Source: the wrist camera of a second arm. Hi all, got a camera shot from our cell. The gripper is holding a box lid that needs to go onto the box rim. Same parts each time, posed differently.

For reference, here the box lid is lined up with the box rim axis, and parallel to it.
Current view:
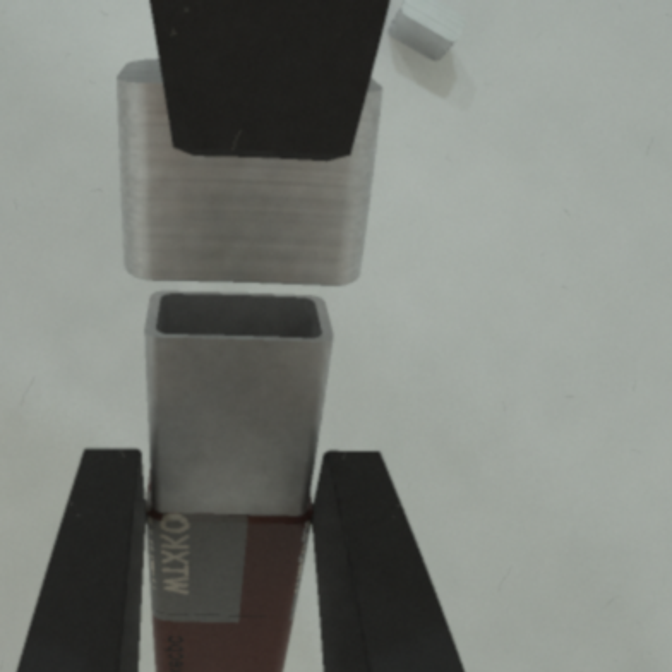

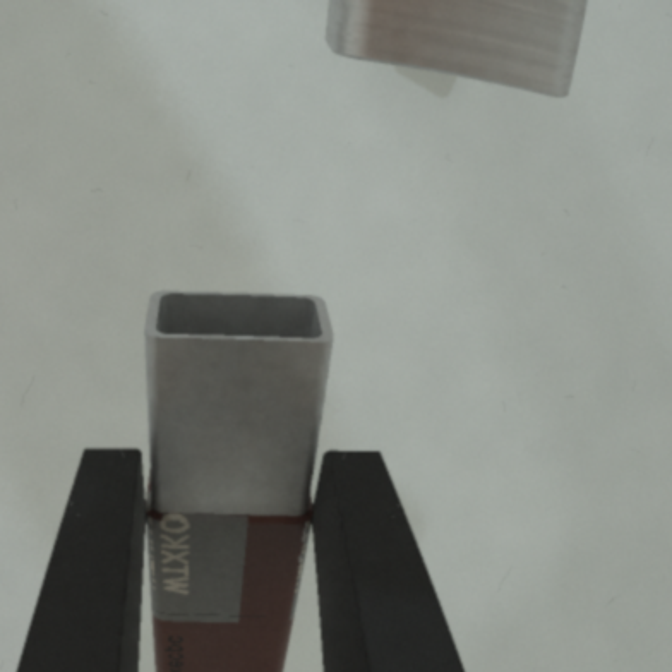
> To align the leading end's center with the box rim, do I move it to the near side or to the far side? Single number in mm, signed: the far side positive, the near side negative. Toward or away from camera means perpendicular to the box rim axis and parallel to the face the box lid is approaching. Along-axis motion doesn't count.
-5.3

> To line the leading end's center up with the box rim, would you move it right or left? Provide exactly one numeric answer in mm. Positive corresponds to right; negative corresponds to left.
-15.3

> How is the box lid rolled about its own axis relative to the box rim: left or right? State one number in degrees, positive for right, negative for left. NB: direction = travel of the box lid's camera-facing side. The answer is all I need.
-4

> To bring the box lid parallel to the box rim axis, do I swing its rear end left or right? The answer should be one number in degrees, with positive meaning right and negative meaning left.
-2
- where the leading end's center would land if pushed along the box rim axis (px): [406, 309]

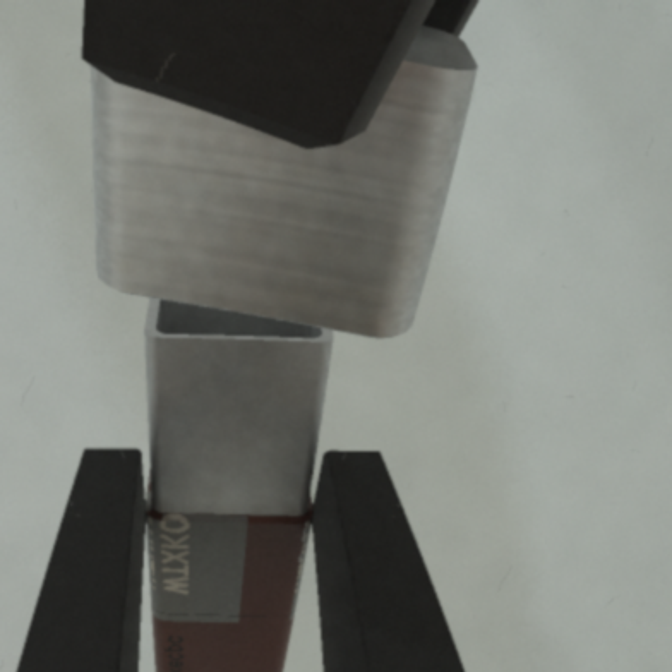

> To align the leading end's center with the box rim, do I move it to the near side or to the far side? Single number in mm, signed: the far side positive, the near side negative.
15.0

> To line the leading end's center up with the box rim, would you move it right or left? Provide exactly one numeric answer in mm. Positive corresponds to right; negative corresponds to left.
-1.5

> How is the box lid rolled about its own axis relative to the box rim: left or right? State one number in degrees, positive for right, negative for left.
-11

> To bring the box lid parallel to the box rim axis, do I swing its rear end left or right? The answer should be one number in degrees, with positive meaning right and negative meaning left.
-3
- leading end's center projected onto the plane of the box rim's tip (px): [251, 416]

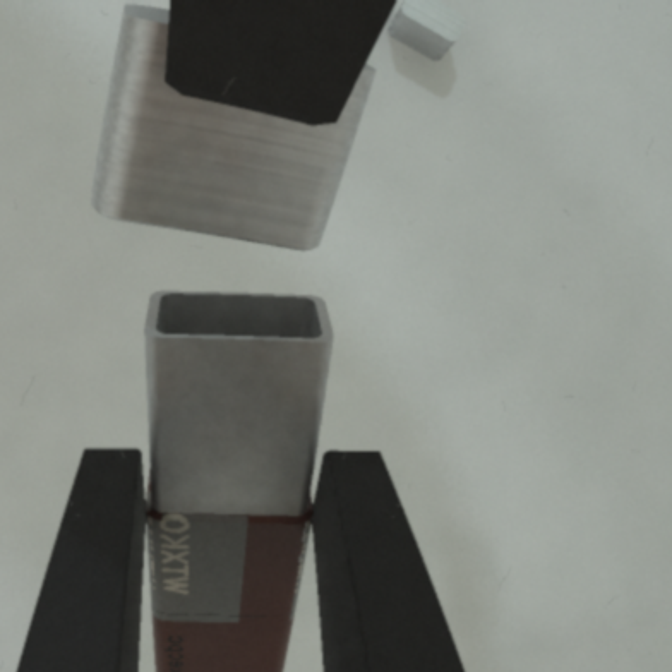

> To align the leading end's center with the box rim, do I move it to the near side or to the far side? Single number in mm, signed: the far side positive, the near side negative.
-2.1

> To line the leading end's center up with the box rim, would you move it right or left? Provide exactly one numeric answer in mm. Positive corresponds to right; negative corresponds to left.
3.3

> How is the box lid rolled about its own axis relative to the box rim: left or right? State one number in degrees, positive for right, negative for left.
7

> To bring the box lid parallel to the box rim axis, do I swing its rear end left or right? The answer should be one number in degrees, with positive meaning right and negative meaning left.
-12
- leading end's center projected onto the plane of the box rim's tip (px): [202, 302]

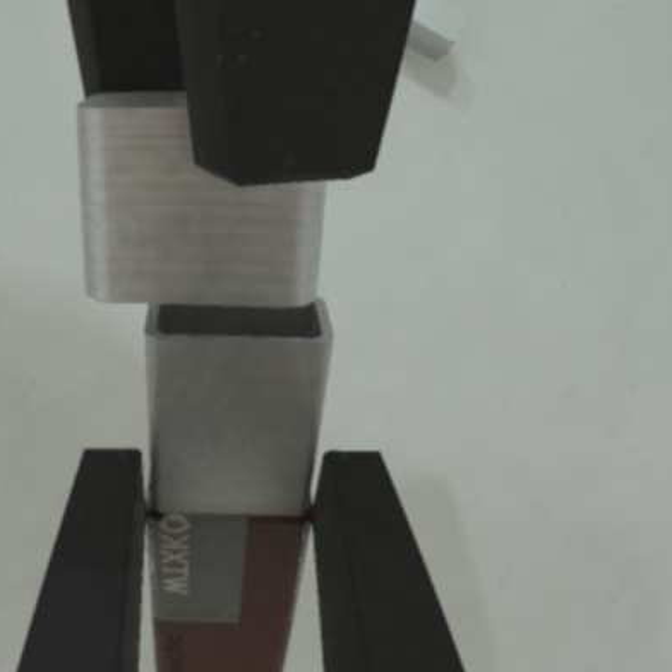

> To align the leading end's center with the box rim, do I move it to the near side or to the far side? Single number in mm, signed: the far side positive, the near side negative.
0.0

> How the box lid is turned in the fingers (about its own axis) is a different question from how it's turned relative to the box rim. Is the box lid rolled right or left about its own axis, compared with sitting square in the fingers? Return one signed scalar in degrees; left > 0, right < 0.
28

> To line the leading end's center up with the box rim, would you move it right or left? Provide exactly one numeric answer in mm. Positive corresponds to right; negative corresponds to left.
3.4

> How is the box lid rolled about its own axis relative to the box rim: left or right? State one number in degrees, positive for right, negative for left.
0

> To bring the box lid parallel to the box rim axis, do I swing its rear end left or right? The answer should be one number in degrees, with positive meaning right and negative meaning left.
0
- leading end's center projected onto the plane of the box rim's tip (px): [201, 313]

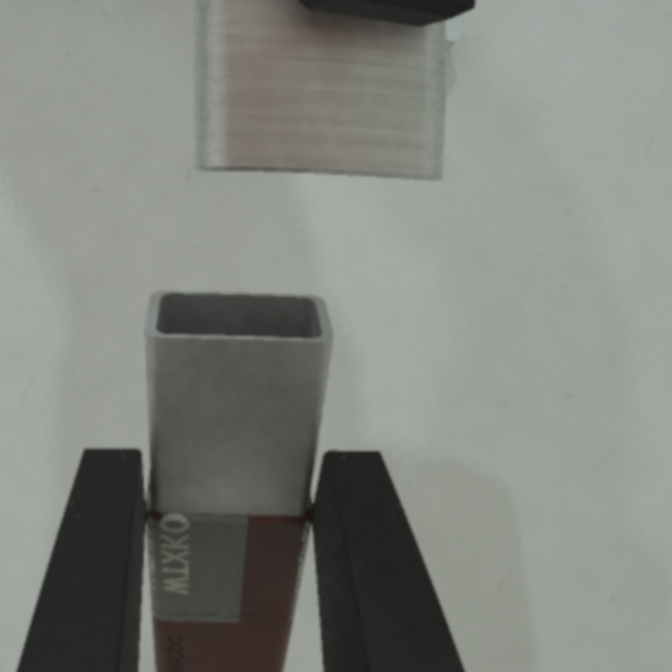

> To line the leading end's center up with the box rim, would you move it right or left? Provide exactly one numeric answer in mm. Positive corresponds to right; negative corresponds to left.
-5.7

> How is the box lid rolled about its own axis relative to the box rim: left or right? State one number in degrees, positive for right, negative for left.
0

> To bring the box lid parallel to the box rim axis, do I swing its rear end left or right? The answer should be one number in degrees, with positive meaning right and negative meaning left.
3
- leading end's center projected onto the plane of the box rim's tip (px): [301, 316]

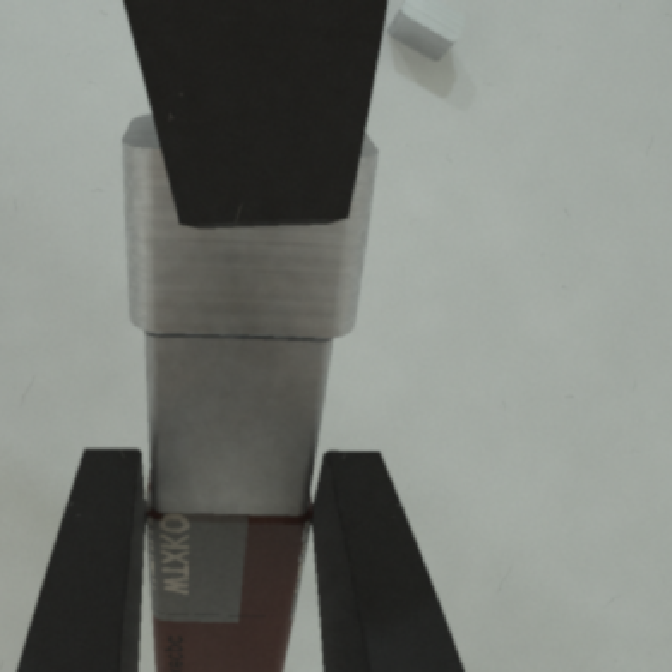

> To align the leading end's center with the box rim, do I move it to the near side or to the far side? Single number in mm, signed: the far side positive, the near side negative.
-0.2

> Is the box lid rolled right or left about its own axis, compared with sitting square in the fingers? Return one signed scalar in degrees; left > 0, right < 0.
1

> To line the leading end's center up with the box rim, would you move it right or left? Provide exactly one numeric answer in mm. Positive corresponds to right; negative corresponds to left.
-0.2

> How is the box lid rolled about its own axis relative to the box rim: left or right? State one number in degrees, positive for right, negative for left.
0

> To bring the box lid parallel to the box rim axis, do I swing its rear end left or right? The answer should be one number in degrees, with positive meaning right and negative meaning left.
0
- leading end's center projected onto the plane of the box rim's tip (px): [241, 313]
